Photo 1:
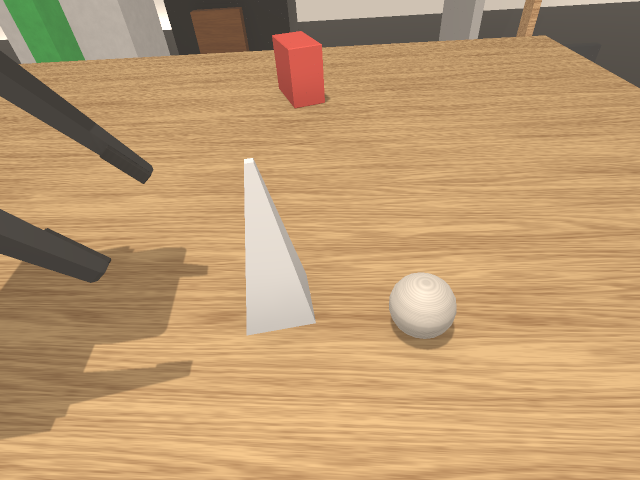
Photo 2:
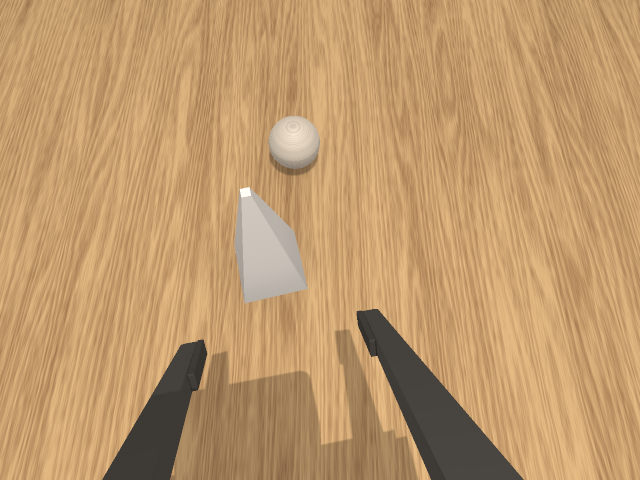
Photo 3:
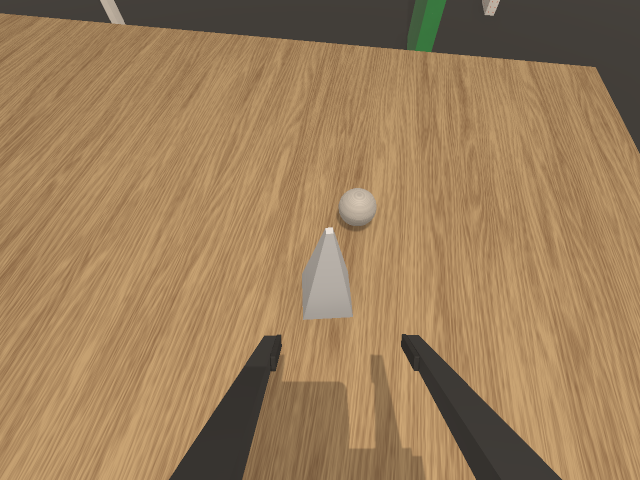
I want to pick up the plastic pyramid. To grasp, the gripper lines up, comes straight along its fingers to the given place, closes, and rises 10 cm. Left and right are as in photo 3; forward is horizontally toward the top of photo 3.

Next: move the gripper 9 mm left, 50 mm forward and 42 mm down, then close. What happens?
It's held firmly, and lifts cleanly.

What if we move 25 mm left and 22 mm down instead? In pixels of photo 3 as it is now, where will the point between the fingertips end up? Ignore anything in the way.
(291, 350)

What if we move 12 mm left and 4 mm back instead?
(316, 349)

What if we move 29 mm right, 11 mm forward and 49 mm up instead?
(430, 273)

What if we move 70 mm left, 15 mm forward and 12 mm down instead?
(206, 316)

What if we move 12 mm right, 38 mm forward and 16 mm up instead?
(364, 252)

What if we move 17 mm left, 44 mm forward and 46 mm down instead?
(309, 290)

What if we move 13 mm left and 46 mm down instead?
(315, 359)

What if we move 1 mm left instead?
(339, 341)
